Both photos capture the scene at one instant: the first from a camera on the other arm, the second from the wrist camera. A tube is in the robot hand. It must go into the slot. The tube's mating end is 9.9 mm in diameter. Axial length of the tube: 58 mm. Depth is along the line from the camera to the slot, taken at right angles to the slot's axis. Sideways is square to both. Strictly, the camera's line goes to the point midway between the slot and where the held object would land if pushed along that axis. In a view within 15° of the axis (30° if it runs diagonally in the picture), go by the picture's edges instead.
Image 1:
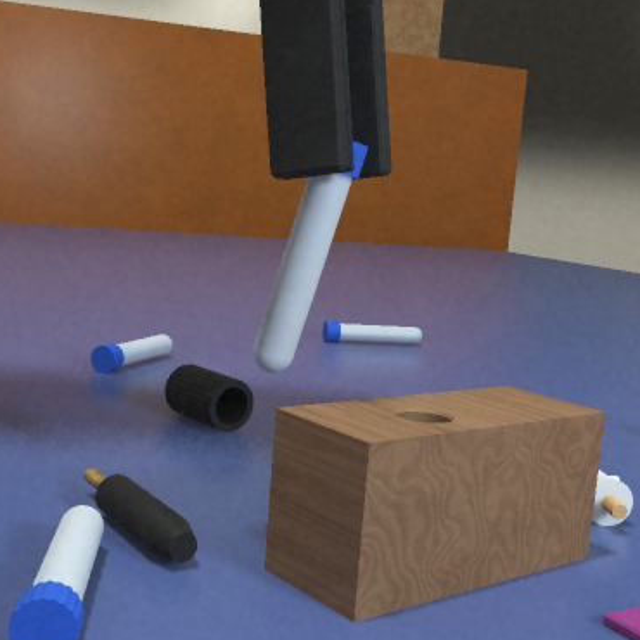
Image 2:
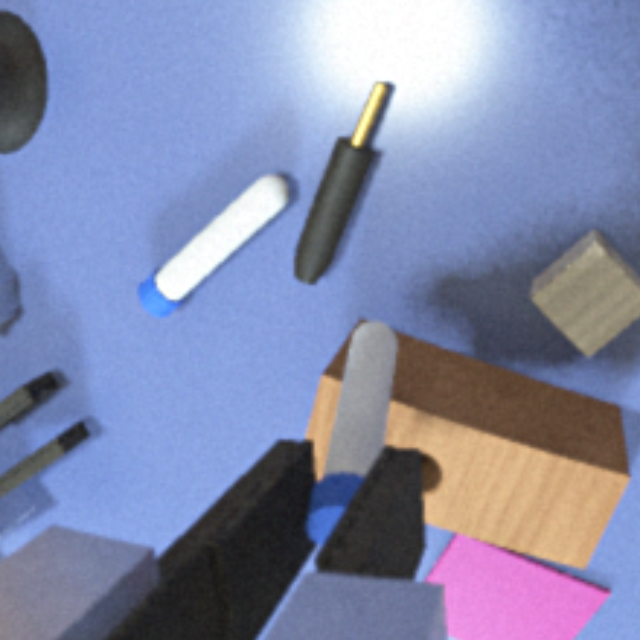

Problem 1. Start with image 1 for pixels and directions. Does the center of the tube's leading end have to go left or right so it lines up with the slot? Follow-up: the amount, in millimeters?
37 mm right
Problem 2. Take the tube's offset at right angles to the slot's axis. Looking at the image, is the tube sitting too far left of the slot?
Yes
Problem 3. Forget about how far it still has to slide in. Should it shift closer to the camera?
Yes
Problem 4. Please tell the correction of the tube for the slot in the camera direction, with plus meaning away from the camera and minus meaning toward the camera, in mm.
-15 mm
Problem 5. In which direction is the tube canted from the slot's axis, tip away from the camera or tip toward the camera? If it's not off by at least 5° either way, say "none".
none
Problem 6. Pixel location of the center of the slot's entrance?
(423,415)
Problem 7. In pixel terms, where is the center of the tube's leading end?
(267,371)
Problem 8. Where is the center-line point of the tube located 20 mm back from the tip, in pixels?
(292,292)
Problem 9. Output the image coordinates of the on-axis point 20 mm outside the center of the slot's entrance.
(432,327)
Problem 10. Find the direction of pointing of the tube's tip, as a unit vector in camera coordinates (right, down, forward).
[-0.31, 0.93, 0.18]
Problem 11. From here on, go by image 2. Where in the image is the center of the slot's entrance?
(415,473)
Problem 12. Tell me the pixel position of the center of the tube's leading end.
(376,331)
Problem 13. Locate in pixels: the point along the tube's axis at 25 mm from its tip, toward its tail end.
(364,403)
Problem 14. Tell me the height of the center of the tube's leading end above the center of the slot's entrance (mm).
4
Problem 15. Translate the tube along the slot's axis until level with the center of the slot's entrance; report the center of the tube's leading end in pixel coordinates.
(381,324)
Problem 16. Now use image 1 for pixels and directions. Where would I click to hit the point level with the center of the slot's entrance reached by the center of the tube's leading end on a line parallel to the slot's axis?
(266,388)
